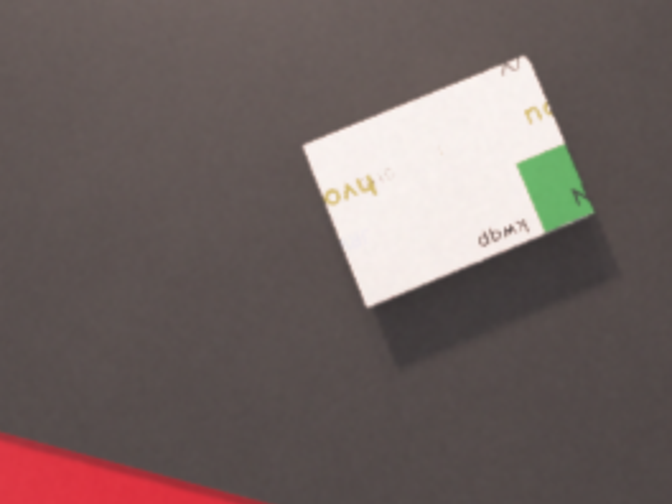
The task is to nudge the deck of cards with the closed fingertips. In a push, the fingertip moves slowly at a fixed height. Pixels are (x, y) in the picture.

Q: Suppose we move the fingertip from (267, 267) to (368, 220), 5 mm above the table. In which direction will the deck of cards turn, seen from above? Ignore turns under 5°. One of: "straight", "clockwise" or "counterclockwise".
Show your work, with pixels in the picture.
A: In the picture, it goes mostly right.
The center of mass is at (448, 181).
The push's line passes through the center of mass.
Pushing right, through the center of mass, slides it with almost no turn.
Answer: straight
